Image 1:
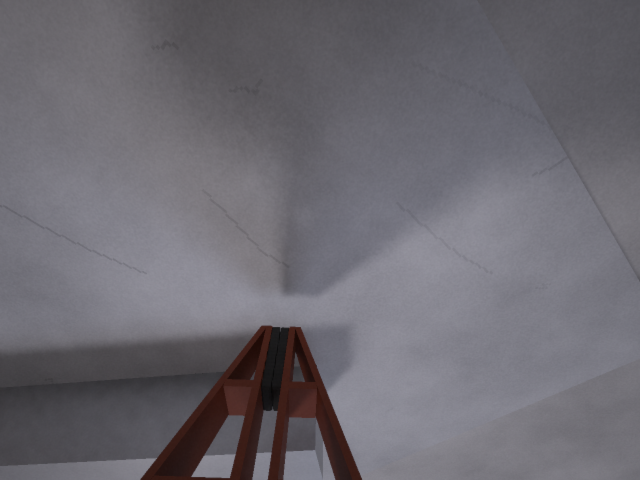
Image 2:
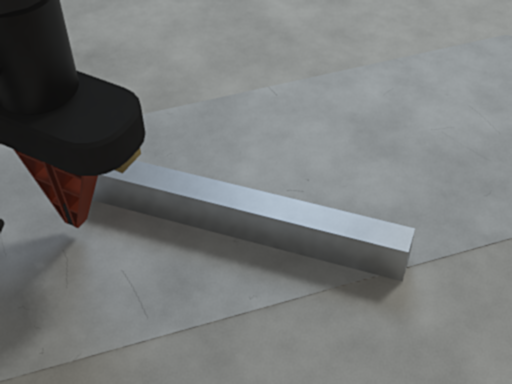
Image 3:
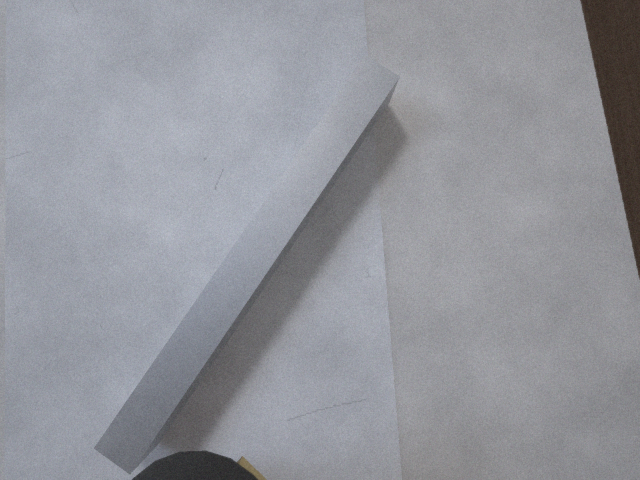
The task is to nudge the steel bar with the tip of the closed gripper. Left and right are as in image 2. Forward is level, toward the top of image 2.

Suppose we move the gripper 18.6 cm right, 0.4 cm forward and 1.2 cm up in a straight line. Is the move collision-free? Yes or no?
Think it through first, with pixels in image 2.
Path of the gripper's tip: [75, 220] to [339, 202]
Height above the table: 1.4 cm to 2.5 cm
After 7.0 cm, a finger hits the steel bar at [164, 190].
Answer: No
